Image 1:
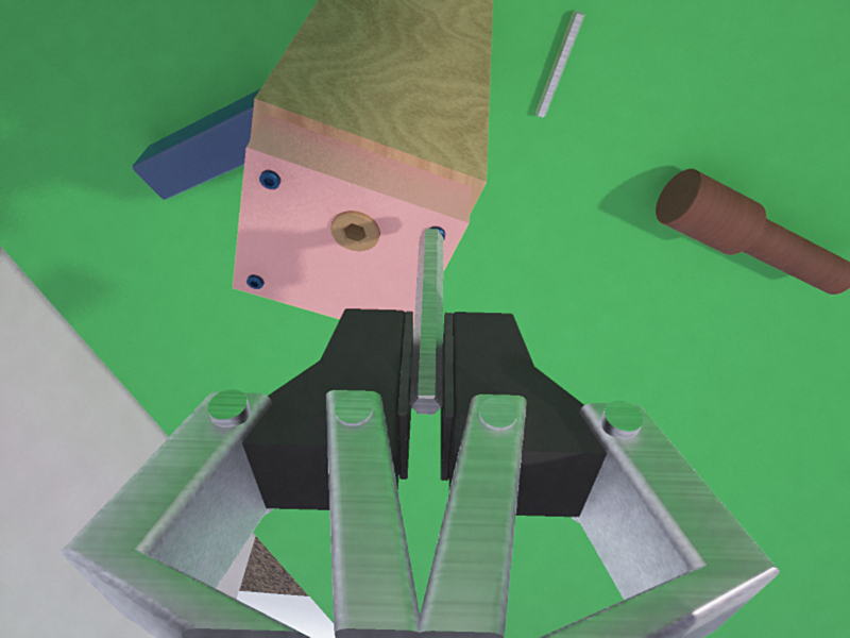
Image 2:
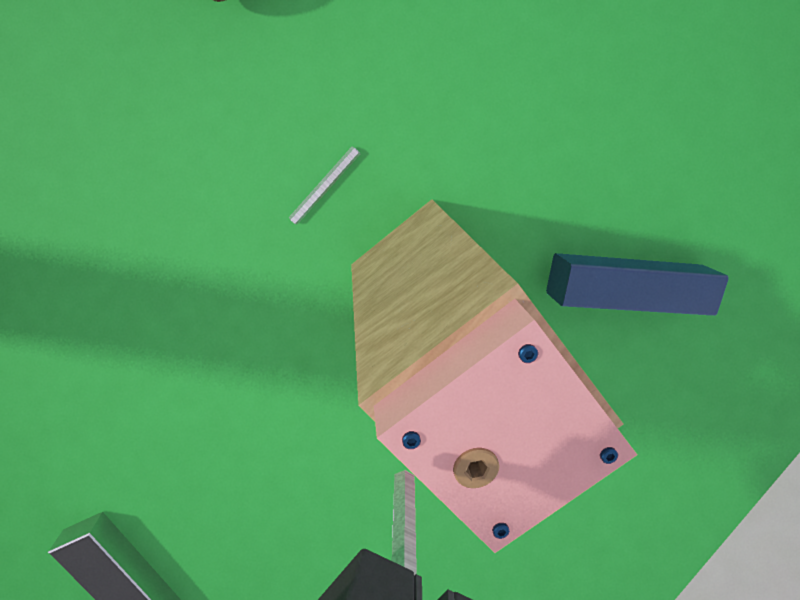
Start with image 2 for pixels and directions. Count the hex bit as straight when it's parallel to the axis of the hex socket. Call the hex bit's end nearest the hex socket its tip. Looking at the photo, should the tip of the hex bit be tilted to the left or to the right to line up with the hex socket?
To the left.

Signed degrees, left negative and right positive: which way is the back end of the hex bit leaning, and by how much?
-7°

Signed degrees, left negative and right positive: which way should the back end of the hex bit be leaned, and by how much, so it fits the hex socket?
+7°

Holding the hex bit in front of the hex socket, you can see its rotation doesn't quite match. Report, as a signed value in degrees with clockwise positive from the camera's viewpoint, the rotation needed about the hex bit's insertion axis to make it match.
+18 degrees

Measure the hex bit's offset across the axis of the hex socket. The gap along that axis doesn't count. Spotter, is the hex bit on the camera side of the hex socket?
Yes

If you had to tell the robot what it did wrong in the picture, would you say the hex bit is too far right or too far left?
I'd say it's too far left.

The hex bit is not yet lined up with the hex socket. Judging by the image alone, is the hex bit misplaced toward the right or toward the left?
Toward the left

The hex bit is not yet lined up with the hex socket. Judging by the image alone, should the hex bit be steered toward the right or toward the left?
Toward the right
